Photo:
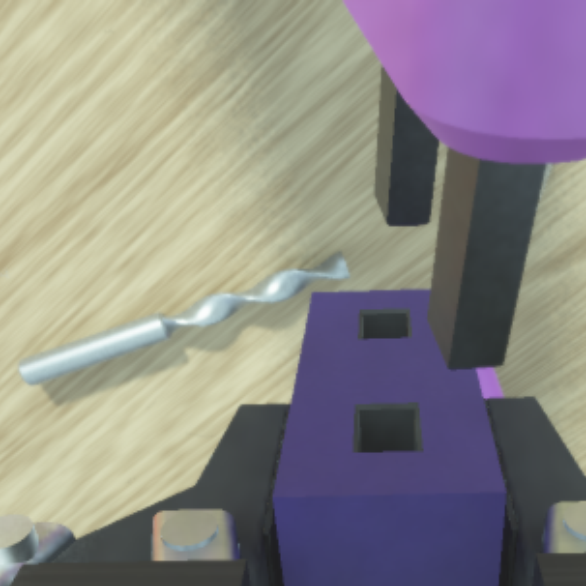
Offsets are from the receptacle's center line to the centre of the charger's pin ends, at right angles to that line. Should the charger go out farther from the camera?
Yes
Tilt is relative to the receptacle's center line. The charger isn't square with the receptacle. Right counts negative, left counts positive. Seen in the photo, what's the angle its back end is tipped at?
-5.2°
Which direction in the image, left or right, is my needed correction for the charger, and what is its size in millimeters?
Left, 3.8 mm
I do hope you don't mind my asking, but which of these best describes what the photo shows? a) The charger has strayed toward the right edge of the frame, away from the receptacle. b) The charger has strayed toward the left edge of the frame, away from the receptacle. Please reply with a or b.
a
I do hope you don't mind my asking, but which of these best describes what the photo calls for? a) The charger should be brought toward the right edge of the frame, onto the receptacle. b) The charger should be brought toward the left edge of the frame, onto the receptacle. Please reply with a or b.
b
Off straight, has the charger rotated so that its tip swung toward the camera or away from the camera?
Away from the camera
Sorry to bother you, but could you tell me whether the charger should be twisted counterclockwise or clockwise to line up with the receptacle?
Clockwise
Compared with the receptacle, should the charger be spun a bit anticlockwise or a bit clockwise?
clockwise
